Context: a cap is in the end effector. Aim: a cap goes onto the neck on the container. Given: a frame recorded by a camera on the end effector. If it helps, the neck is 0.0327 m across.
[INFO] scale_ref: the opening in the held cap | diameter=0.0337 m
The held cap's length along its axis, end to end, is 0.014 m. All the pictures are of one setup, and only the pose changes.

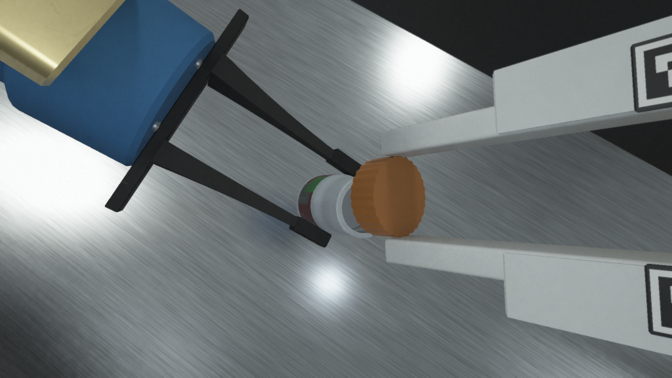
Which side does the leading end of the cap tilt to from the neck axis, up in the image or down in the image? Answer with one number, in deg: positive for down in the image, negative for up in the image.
4

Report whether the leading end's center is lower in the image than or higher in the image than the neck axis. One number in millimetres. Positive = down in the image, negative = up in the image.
-5.7
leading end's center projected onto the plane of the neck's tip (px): [364, 196]
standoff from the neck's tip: 13.7 mm

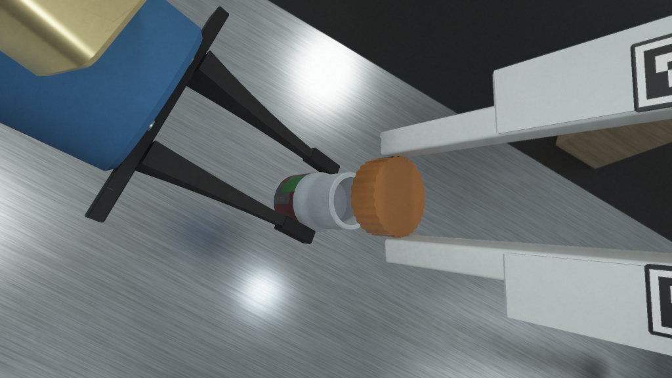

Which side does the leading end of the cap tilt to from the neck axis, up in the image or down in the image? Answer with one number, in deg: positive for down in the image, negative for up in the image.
0

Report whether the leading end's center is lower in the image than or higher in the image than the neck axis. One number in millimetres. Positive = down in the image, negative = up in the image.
-1.6
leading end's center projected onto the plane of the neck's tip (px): [342, 198]
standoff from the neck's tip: 26.5 mm

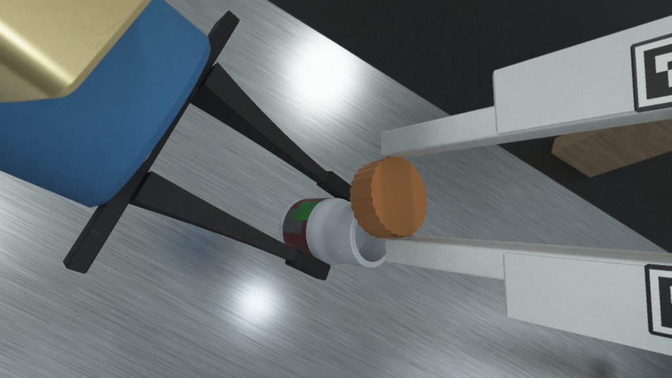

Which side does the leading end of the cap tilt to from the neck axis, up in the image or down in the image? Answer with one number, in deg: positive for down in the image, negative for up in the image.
7

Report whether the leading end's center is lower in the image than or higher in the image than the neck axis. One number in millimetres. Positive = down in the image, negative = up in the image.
-17.0
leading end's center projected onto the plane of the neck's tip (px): [373, 199]
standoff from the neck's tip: 3.6 mm

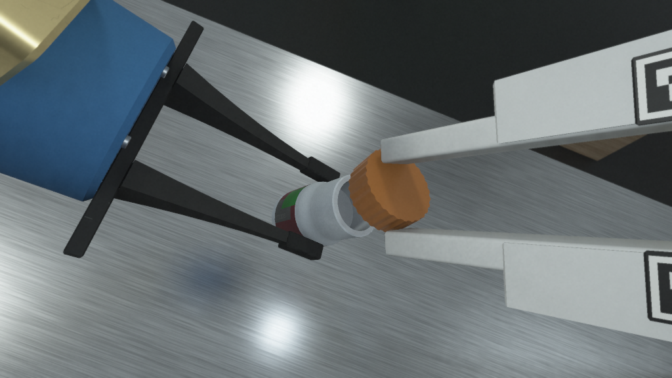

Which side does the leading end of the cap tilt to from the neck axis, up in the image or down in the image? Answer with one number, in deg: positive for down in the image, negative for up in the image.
14

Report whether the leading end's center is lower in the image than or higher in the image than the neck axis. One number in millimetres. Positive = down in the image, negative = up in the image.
-1.4
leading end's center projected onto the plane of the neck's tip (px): [360, 201]
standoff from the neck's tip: 14.7 mm

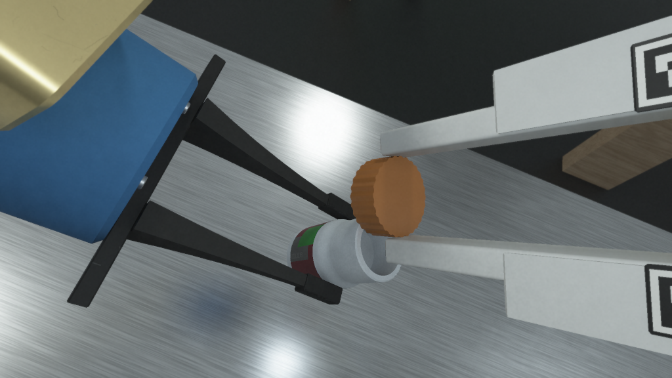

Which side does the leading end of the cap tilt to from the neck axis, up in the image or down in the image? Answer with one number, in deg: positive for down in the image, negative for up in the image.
-11

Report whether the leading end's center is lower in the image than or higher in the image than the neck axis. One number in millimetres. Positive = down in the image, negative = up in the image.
-23.6
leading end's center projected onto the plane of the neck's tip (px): [372, 198]
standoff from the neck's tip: 3.9 mm

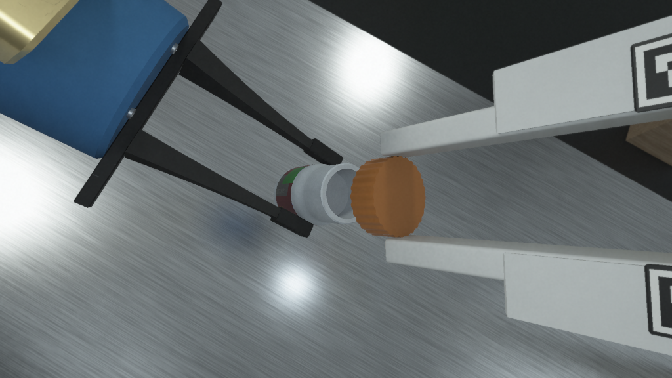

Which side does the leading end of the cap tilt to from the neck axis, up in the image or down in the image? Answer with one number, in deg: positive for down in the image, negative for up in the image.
1

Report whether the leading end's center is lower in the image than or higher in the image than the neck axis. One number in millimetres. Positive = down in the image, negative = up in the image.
2.1
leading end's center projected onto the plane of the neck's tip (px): [353, 197]
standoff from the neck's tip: 20.6 mm

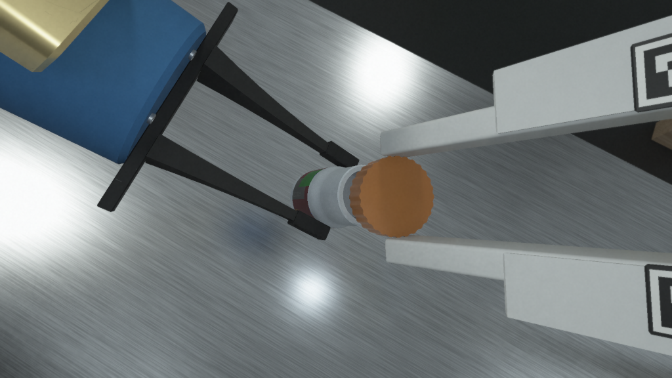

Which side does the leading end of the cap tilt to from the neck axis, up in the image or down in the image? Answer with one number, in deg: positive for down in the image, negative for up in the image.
1

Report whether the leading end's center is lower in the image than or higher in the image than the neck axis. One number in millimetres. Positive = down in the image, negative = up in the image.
1.5
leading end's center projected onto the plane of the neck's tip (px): [367, 198]
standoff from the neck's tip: 14.6 mm

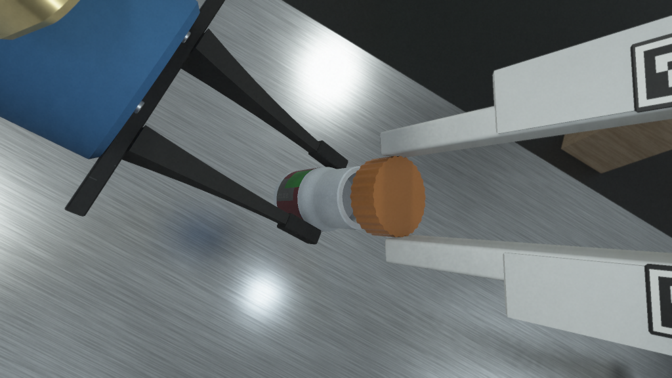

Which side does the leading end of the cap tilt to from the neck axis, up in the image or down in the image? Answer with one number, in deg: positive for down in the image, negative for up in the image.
0

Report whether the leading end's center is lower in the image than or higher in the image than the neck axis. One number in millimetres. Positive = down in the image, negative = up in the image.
0.0
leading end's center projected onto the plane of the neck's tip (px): [361, 197]
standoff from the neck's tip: 11.4 mm
